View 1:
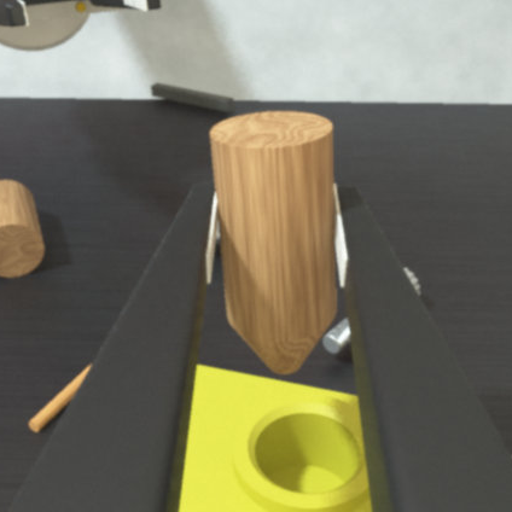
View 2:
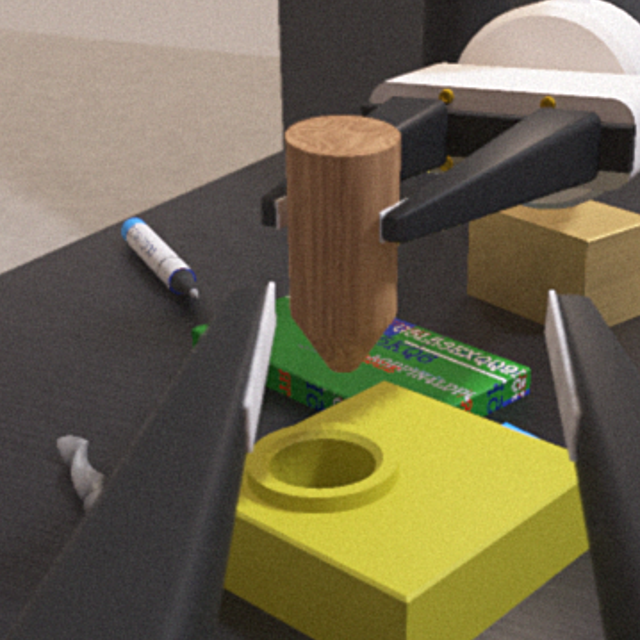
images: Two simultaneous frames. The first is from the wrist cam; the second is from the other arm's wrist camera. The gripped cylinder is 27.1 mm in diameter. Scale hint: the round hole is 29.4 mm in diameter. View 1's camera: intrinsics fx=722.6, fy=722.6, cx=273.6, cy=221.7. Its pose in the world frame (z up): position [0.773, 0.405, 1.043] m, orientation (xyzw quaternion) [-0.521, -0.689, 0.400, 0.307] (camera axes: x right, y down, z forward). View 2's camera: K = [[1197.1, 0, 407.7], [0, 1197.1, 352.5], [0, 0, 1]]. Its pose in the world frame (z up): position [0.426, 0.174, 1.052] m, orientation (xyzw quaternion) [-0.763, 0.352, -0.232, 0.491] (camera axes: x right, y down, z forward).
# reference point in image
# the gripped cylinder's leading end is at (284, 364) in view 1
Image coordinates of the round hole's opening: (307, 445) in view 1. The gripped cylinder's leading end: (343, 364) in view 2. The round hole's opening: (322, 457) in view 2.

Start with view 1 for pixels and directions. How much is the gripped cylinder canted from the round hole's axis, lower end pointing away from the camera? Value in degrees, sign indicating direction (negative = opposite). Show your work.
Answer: If it were straight, the gripped cylinder would be seen about 49° from end-on
It's seen about 54° from end-on
Its upper end leans 54 - 49 = 5° away from the camera, so its lower end points towards the camera
Answer: -5
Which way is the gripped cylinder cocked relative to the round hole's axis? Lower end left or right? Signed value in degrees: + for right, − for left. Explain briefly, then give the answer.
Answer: Lower end at (284, 364)
50 mm back along its center line: (274, 183)
If it were straight, that would be at (288, 191)
The difference has a component of 14.4 px left
At about 4.42 px/mm, that's 14.4 / 4.42 = 3.3 mm
Its upper end leans asin(3.3 / 50) = 4° that way, so its lower end points right
Answer: 4
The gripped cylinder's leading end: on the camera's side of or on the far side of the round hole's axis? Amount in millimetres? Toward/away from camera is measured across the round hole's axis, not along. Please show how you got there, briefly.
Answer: View 1: lower end at (284, 364), round hole at (307, 445)
View 2: lower end at (343, 364), round hole at (322, 457)
Let g be the gap along the axis, d the offset away from view 1's camera, and s the offset to the right in view 1
s ≈ -6.7 mm
In view 1 it looks 19.5 mm out along the axis: 0.69 g + 0.73 d + 0.02 s = 19.5
In view 2 it looks 24.1 mm out along the axis: 0.87 g - 0.42 d + 0.26 s = 24.1
Solving: g = 29.3 mm, d = -0.8 mm
Answer: camera's side, 0.8 mm
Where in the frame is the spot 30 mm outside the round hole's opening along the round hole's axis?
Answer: (310, 361)
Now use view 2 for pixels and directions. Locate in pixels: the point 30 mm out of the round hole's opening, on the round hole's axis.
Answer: (320, 358)
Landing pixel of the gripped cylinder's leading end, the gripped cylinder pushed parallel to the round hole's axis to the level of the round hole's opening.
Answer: (344, 462)
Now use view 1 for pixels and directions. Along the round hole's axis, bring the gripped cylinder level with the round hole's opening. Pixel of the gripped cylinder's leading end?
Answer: (283, 446)
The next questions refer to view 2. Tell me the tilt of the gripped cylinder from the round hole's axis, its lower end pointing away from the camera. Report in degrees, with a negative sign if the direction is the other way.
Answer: 6
